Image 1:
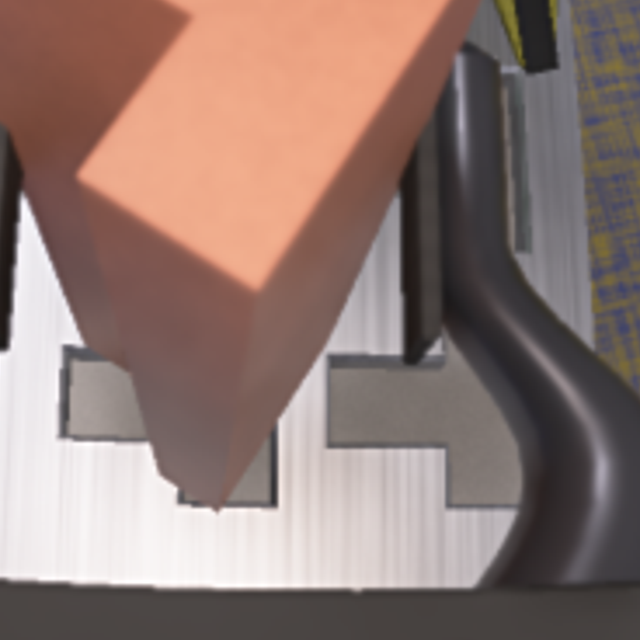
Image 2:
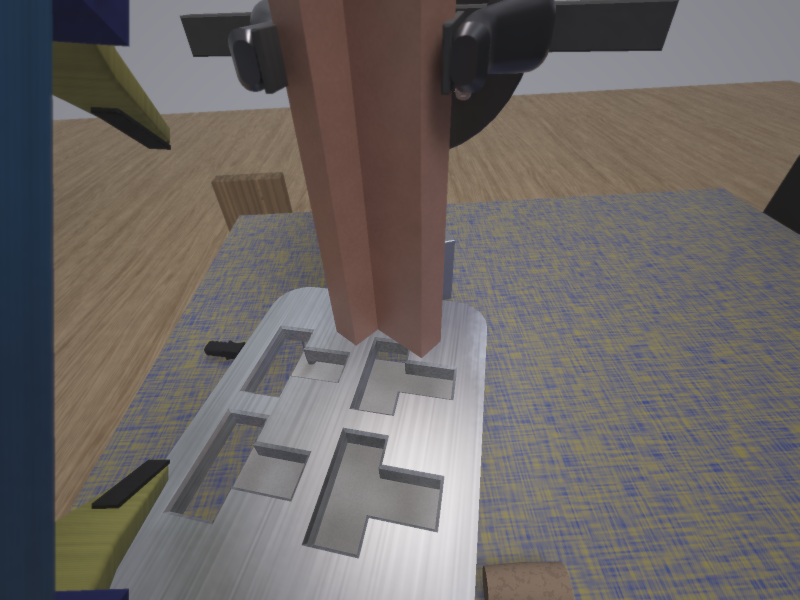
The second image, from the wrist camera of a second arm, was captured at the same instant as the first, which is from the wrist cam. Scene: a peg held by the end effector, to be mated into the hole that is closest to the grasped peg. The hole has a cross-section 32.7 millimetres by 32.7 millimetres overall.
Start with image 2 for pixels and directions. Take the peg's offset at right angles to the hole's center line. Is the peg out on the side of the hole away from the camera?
Yes
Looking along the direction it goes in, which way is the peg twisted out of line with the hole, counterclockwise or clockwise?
It's twisted 31° clockwise out of line.
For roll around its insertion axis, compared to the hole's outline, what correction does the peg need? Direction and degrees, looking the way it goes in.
Counterclockwise 31°
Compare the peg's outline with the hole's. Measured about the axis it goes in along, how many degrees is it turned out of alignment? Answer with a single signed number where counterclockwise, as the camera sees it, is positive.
-31 degrees
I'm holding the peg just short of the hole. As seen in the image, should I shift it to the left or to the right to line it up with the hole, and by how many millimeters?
To the right, 3 mm
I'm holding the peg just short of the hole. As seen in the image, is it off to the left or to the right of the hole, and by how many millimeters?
To the left, 3 mm
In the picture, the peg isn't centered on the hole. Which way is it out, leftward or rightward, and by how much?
Leftward, 3 mm
